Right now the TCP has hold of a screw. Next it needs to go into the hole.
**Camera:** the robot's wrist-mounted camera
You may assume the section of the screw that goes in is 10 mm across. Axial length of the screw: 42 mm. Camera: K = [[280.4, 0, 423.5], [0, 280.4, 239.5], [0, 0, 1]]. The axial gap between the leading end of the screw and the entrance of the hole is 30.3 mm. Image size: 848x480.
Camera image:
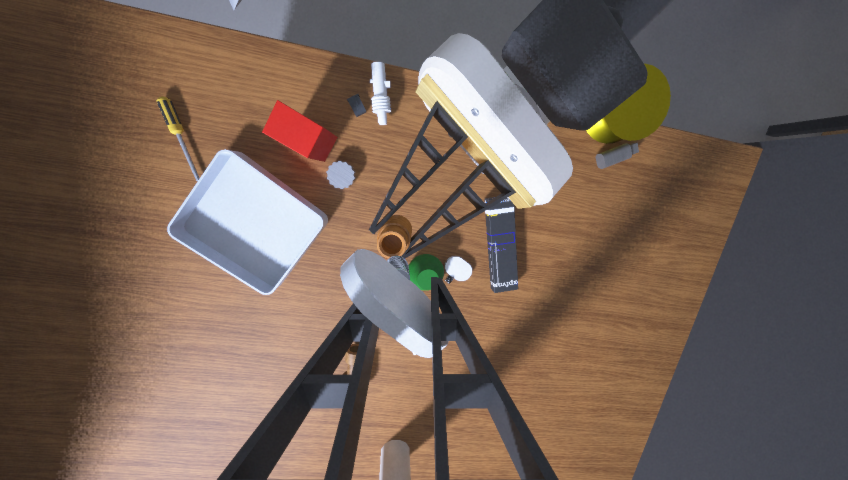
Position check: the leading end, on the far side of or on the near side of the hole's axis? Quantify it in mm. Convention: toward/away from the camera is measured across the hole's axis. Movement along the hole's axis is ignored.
3.0 mm to the near side

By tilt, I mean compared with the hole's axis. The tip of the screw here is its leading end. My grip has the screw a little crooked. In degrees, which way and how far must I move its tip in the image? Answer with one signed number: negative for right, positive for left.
-8°

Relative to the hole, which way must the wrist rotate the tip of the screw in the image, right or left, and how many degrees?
Right, 8 degrees

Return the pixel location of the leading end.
[396, 265]

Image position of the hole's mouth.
[391, 245]

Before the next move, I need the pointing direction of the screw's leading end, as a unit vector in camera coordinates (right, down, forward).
[-0.11, -0.35, 0.93]

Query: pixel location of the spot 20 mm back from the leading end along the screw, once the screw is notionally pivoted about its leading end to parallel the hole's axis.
[390, 288]

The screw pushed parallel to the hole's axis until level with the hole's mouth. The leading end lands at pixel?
[402, 242]

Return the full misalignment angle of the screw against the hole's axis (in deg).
8
